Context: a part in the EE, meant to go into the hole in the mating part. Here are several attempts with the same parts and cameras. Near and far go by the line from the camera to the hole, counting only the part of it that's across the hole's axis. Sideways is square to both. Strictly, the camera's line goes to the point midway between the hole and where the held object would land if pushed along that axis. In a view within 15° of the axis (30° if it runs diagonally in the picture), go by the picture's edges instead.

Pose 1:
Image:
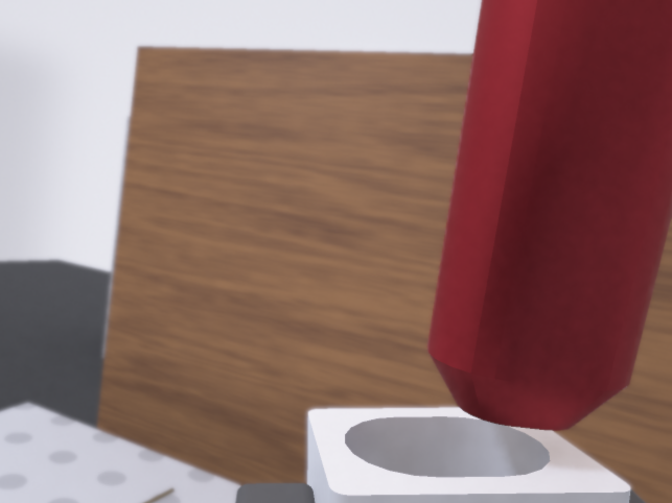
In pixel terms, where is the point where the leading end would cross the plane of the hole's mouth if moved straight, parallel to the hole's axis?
[510, 443]

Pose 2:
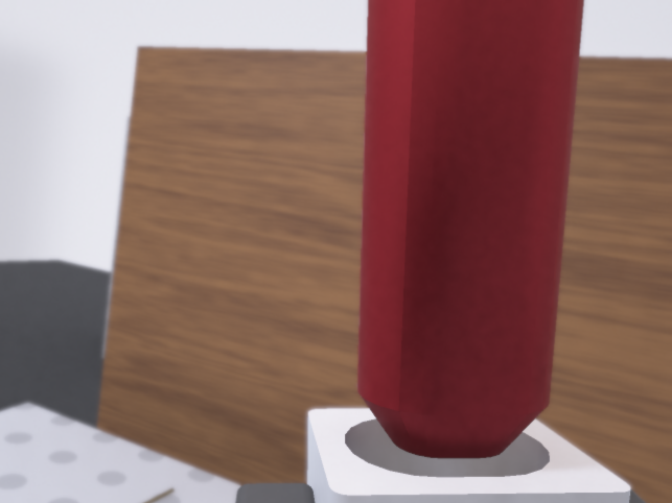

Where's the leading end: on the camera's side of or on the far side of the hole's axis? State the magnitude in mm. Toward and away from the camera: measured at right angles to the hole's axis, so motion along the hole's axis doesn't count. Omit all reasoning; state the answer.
0.1 mm to the camera's side

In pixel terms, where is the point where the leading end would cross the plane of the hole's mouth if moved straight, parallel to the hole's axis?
[446, 443]

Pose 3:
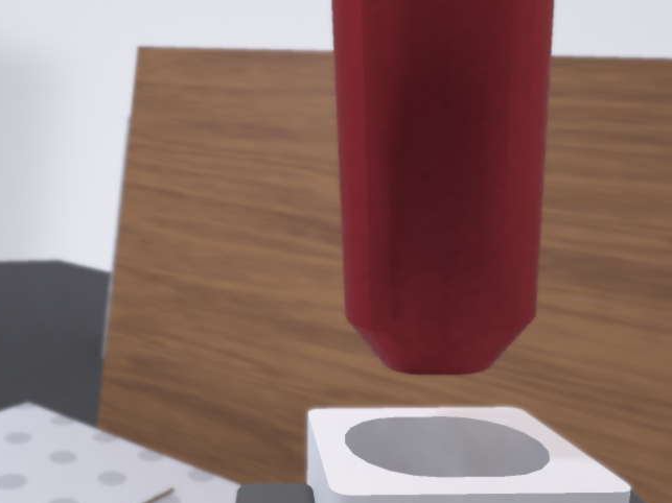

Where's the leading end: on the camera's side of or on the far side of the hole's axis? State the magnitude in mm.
1.8 mm to the far side

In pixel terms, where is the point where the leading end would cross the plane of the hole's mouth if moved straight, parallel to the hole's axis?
[431, 432]

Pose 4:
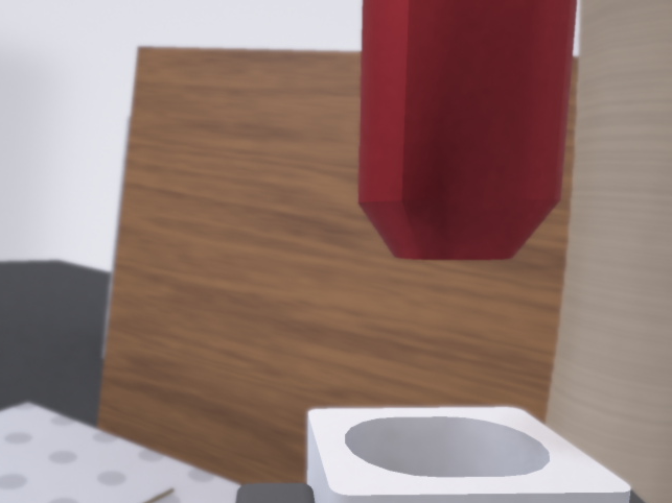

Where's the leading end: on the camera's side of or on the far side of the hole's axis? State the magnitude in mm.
0.1 mm to the far side

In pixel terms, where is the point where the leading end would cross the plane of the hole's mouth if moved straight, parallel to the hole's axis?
[441, 442]

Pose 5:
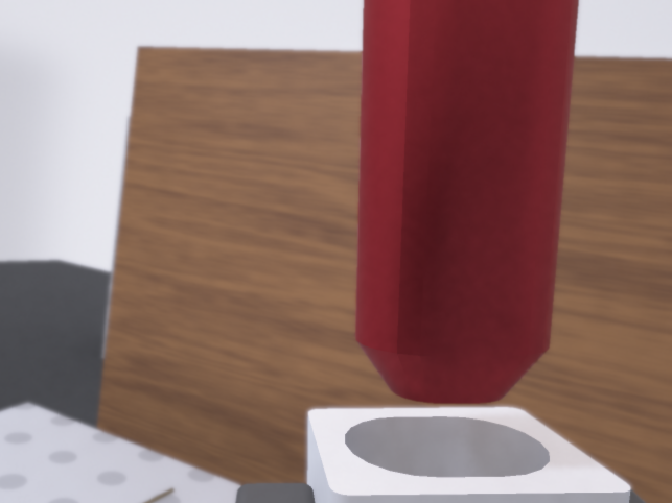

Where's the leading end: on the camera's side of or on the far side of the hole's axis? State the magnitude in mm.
0.0 mm

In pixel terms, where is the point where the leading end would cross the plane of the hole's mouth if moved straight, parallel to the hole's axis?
[442, 442]

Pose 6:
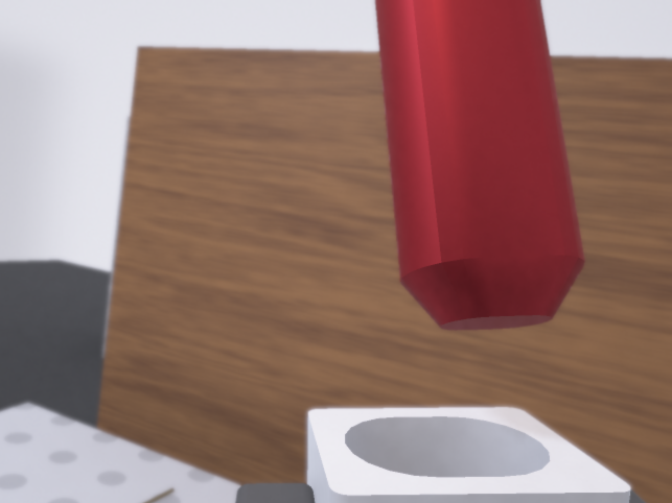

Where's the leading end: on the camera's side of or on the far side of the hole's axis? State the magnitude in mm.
3.7 mm to the far side

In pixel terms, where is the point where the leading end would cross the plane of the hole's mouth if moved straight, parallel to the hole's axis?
[487, 431]
